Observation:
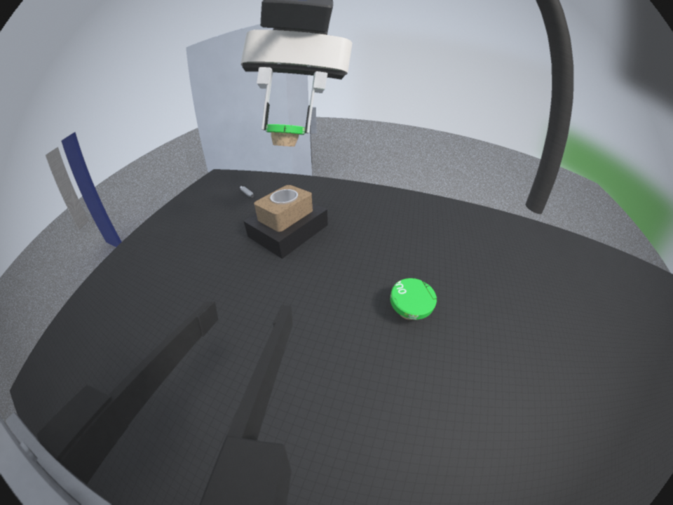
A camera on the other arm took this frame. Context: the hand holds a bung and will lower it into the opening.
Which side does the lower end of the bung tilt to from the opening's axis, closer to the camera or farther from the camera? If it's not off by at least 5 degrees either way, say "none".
Closer

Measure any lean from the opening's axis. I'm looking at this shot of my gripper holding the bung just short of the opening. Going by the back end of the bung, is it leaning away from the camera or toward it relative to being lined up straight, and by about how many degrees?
Away from the camera, 15°

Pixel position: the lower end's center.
(283,145)

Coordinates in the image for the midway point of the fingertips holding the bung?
(285,131)

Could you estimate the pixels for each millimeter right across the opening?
0.8

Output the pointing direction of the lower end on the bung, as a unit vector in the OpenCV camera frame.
[-0.13, 0.90, 0.41]

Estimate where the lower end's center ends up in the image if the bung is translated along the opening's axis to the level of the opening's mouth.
(289,195)

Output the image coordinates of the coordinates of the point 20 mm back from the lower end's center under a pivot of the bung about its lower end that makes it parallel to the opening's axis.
(282,129)
